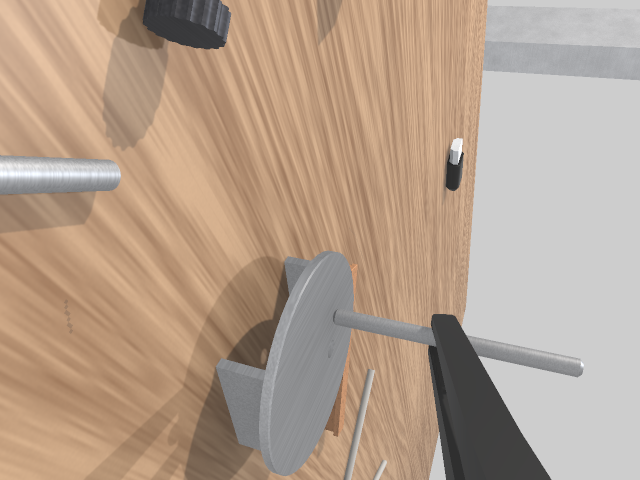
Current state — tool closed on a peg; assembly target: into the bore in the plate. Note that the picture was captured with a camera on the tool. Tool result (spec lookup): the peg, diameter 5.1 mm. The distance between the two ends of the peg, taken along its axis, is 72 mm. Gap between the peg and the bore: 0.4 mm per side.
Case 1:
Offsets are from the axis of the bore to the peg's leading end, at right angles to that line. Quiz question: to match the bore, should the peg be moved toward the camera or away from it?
Away from it

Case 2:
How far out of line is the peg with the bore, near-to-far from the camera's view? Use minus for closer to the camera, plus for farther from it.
-5.2 mm

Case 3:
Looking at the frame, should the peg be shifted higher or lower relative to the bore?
Lower

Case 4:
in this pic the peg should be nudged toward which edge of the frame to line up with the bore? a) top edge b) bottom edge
b
